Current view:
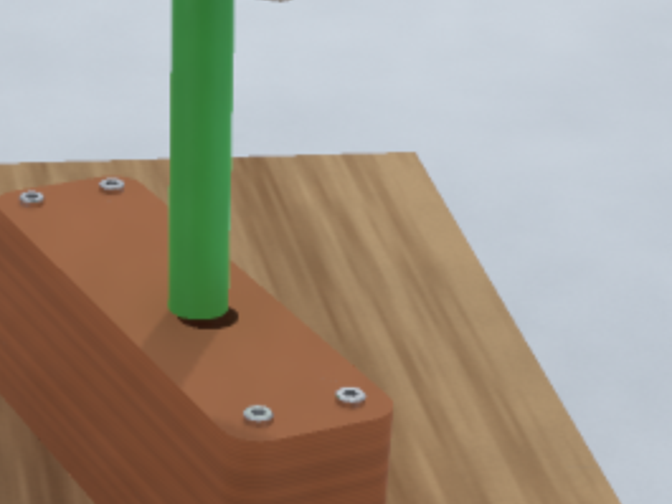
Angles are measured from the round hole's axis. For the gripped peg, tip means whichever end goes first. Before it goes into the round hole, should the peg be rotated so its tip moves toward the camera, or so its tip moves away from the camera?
It should be rotated so its tip moves away from the camera.

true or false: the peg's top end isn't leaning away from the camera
false

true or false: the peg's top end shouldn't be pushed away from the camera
true

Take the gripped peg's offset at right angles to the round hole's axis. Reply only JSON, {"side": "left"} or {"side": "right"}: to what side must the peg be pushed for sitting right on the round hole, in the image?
{"side": "right"}

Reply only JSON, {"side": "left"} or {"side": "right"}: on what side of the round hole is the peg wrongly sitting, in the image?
{"side": "left"}
